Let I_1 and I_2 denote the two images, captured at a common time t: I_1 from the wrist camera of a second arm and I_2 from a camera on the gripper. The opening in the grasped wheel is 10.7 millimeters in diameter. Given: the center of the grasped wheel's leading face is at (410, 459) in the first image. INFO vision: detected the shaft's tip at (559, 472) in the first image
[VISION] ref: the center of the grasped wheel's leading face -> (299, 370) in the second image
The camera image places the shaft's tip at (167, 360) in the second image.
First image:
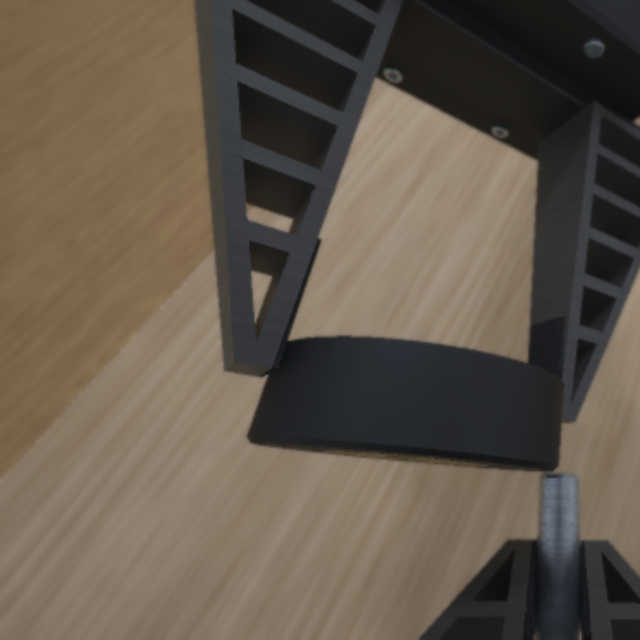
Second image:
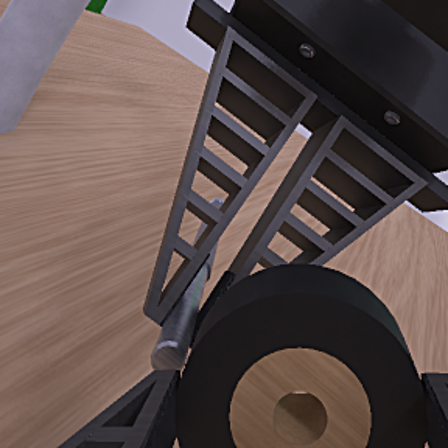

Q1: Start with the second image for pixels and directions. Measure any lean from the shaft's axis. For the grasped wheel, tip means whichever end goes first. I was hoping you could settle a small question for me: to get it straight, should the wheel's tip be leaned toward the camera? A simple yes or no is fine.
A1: No

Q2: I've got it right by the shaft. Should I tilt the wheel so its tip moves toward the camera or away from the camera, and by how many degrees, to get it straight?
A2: Tip away from the camera, 3°

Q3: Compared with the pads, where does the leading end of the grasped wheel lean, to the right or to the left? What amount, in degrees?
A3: 0°

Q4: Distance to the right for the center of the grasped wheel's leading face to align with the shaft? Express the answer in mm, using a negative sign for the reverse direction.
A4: -30.0

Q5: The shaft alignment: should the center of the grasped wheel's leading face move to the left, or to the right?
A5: left

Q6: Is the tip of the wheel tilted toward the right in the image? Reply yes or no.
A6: yes

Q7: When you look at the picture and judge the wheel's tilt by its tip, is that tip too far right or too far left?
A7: The tip is too far right.
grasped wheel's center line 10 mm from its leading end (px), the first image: (423, 396)
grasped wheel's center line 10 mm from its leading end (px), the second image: (299, 404)
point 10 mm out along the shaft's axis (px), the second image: (157, 391)
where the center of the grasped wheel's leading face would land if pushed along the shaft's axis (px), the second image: (298, 363)
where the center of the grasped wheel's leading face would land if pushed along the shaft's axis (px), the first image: (408, 476)
